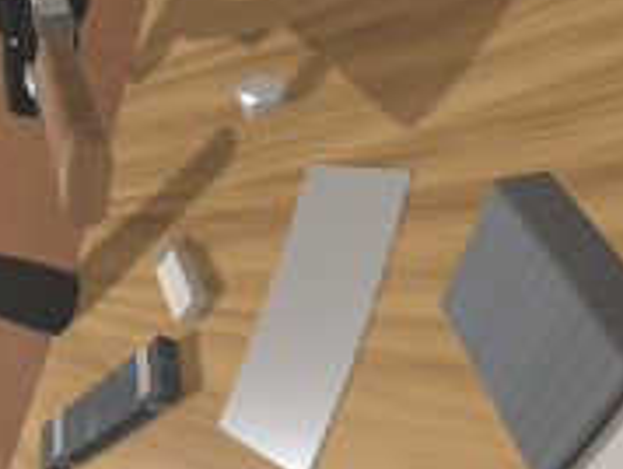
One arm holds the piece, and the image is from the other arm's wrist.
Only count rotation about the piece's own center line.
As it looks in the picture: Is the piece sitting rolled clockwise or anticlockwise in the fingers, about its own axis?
Clockwise
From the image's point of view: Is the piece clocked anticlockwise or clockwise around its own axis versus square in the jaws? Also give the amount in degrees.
5° clockwise
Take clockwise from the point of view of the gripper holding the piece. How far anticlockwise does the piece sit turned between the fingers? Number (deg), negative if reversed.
5
